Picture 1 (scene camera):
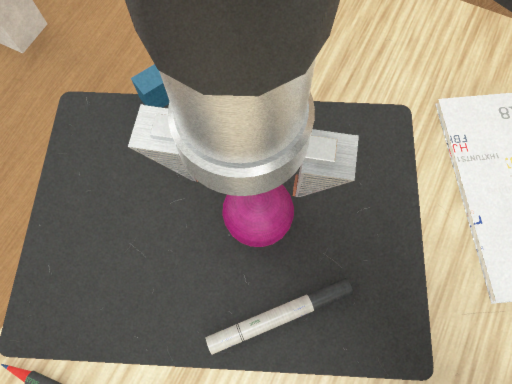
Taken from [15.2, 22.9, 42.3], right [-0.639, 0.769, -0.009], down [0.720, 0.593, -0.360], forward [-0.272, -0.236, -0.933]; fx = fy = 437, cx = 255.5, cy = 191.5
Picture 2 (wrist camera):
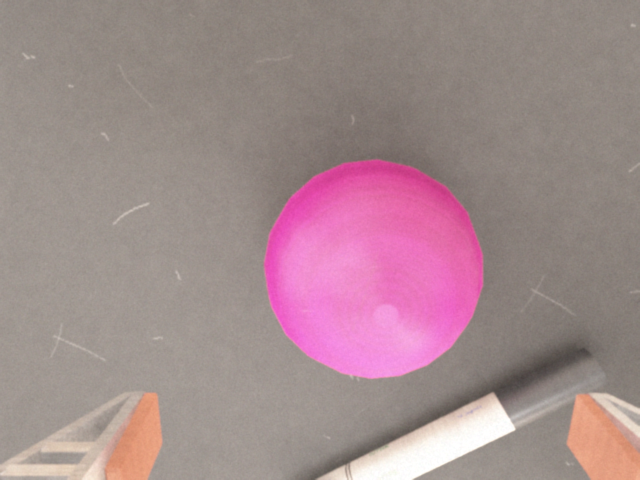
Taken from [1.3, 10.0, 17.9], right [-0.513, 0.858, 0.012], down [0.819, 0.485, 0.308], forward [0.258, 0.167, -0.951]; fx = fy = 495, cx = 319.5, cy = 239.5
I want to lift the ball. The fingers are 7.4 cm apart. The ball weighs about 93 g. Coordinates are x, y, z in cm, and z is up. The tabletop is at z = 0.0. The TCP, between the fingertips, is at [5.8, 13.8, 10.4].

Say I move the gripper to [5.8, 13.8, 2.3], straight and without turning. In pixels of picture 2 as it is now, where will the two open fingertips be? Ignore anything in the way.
[231, 260] and [451, 262]

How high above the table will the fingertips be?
2.3 cm

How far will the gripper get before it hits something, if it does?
About 5.5 cm

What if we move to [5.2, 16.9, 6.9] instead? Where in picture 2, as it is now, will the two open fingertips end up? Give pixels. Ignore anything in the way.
[323, 359] and [611, 361]

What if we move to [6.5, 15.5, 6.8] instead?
[252, 373] and [536, 375]

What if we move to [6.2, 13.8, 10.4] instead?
[150, 434] and [555, 435]
